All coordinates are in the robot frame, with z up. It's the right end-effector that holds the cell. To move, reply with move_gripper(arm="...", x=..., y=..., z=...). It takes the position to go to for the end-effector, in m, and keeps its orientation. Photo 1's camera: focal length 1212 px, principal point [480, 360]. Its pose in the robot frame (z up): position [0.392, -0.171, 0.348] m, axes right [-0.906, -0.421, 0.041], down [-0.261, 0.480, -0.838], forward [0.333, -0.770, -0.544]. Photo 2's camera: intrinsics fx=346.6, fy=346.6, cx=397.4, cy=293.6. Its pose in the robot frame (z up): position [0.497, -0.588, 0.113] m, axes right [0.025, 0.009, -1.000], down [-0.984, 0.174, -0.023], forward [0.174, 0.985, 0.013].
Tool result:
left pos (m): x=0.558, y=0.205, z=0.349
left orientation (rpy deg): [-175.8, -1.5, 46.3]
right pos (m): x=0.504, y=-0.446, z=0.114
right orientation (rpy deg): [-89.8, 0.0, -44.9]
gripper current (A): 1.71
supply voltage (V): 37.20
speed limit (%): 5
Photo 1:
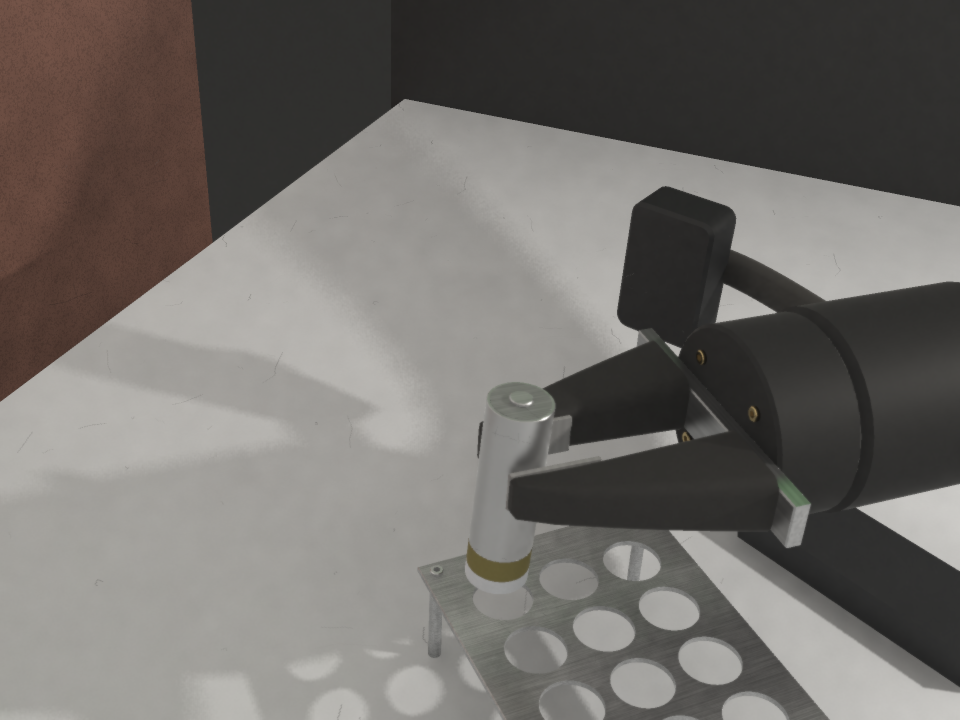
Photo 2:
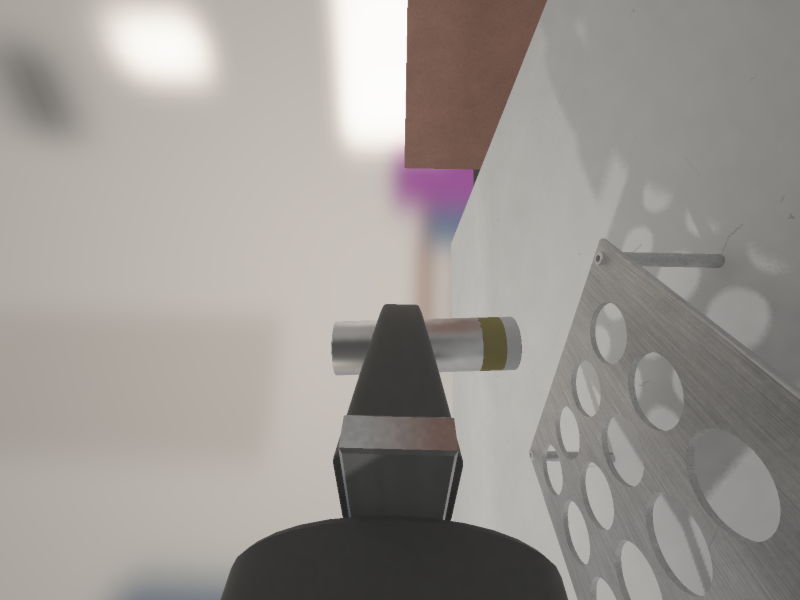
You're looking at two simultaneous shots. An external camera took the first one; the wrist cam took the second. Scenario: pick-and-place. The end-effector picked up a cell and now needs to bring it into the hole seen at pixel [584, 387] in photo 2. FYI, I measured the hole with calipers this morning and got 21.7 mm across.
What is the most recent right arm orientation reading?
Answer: [-89.8, 0.0, -44.9]
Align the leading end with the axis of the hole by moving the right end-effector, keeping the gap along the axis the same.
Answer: move_gripper(arm="right", x=0.487, y=-0.445, z=0.114)
